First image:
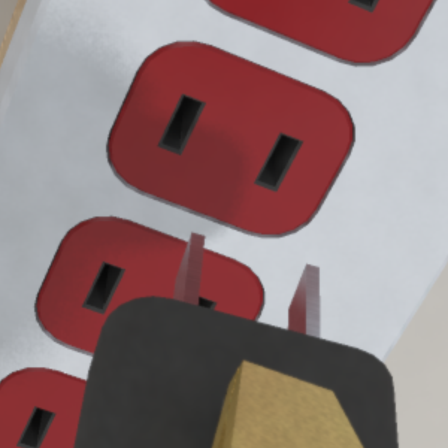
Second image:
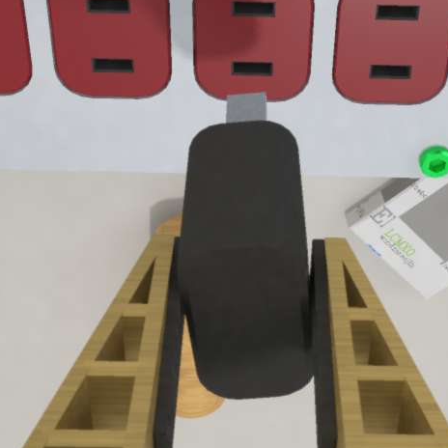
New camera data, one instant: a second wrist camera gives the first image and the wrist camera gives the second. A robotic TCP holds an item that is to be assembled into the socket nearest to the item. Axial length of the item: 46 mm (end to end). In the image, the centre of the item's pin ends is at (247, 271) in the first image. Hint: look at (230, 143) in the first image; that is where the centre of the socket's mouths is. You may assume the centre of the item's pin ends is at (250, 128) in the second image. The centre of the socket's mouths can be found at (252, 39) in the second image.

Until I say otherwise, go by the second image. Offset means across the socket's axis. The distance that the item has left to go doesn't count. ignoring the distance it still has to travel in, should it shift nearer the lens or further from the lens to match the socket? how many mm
nearer the lens, 2.6 mm
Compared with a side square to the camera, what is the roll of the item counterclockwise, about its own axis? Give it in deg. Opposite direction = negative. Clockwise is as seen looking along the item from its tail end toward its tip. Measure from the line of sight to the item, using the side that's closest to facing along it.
6.4
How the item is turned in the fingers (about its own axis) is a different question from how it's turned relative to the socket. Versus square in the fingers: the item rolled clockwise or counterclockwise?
counterclockwise
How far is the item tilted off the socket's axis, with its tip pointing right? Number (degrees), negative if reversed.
-0.3
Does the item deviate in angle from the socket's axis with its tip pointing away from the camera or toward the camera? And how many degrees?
away, 1.5°
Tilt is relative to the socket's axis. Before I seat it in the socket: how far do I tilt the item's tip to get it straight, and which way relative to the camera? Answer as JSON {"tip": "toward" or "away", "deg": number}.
{"tip": "toward", "deg": 1.5}
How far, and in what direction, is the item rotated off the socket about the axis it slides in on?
6.9 degrees counterclockwise
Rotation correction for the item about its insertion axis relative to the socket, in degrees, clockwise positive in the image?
+6.9
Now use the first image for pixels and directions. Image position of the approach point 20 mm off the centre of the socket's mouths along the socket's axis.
(226, 236)
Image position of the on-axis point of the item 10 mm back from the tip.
(244, 326)
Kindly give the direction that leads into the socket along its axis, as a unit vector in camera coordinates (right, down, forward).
[0.00, -0.59, 0.81]
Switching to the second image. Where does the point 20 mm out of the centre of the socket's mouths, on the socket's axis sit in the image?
(251, 98)
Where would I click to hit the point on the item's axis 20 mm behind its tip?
(250, 202)
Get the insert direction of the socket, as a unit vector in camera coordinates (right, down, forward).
[-0.01, -0.58, 0.81]
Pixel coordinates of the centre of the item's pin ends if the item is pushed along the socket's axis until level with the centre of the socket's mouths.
(252, 51)
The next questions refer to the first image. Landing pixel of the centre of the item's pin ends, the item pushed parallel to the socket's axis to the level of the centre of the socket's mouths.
(249, 151)
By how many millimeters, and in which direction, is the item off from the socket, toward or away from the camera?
1.0 mm away from the camera
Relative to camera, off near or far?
Far
